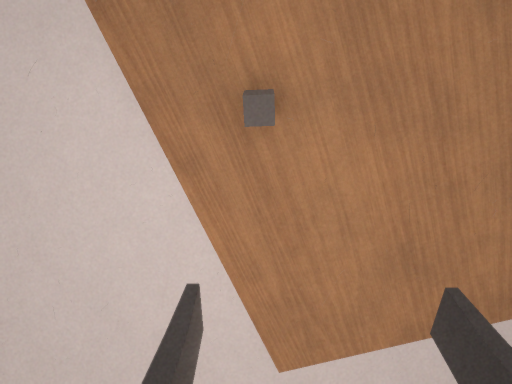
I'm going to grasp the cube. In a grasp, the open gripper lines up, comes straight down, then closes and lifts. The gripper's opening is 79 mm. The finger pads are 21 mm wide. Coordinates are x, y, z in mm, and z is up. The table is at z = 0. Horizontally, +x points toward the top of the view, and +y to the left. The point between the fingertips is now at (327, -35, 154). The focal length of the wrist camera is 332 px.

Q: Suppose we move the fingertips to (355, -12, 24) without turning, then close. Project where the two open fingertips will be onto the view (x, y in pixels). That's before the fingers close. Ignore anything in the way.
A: (197, 125) and (317, 127)

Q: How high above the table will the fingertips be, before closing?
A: 24 mm

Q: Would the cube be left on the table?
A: Yes

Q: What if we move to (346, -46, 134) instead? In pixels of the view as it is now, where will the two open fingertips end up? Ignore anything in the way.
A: (236, 228) and (451, 231)

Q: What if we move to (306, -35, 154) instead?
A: (205, 352) and (422, 355)

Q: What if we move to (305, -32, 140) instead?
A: (204, 321) and (399, 324)

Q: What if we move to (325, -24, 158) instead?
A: (167, 320) and (407, 324)

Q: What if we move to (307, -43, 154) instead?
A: (228, 349) and (447, 353)

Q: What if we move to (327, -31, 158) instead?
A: (187, 316) and (430, 320)
